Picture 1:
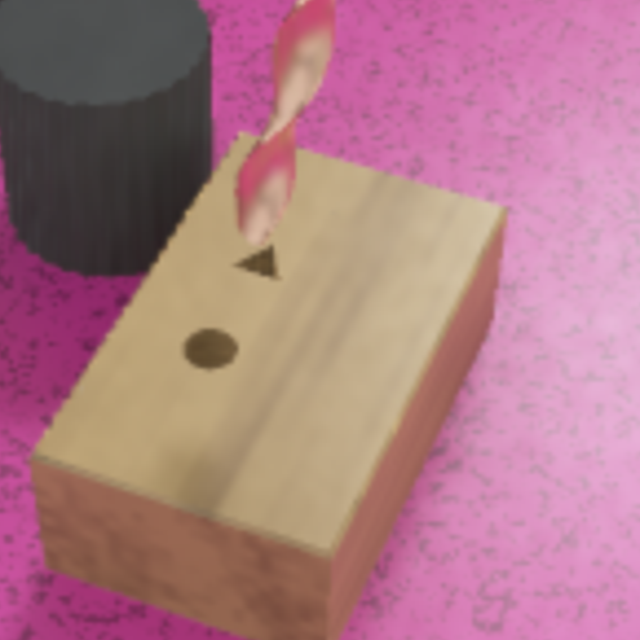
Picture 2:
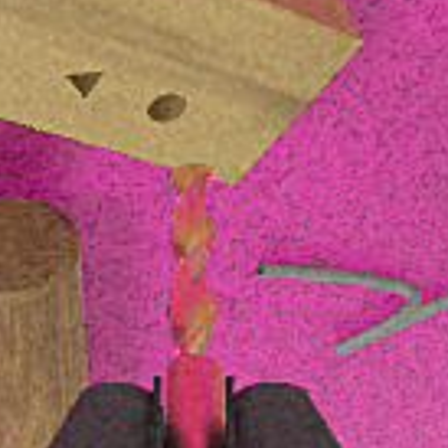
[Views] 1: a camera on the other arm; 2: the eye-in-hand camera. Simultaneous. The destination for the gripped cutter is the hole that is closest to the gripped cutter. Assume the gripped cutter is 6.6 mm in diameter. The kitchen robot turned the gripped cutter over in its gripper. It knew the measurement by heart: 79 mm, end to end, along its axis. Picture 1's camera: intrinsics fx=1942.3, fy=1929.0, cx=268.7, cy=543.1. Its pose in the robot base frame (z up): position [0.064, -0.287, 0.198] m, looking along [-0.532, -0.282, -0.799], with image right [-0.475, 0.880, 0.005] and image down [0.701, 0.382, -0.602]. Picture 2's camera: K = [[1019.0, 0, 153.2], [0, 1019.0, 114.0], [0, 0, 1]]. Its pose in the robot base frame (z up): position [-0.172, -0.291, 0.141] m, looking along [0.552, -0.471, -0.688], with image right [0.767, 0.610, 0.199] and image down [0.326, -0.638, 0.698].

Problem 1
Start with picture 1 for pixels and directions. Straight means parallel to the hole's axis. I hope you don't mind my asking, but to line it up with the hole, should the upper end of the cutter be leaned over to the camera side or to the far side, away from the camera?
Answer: Camera side
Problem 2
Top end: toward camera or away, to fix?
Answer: toward
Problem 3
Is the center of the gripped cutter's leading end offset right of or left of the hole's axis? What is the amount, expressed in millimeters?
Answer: right, 5.1 mm
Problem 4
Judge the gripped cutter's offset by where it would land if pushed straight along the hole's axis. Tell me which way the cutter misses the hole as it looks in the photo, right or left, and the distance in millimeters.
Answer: Right, 5.1 millimeters
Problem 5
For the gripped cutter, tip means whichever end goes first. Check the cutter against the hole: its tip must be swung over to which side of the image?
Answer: Right
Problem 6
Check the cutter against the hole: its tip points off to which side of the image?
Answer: Left
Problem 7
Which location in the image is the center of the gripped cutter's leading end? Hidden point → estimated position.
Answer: (251, 230)
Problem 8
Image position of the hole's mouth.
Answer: (210, 349)
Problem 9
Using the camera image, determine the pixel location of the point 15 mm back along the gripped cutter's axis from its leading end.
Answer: (284, 113)
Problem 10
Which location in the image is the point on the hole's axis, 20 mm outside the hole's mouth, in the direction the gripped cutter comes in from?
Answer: (206, 230)
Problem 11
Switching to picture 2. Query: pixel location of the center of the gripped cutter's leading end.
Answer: (193, 171)
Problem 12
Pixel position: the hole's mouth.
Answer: (167, 108)
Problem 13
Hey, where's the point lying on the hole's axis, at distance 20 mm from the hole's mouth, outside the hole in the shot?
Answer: (194, 197)
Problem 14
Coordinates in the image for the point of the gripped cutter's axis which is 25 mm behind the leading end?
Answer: (193, 272)
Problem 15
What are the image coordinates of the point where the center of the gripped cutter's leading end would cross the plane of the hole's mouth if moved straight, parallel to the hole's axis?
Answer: (167, 86)
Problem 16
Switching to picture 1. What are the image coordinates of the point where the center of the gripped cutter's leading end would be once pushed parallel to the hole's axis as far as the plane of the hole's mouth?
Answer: (251, 343)
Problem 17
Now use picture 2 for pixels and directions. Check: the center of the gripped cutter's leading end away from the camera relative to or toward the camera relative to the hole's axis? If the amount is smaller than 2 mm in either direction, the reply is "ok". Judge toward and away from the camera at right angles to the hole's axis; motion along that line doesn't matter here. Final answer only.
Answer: toward
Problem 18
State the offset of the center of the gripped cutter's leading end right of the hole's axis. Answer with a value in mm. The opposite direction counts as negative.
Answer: 1.1
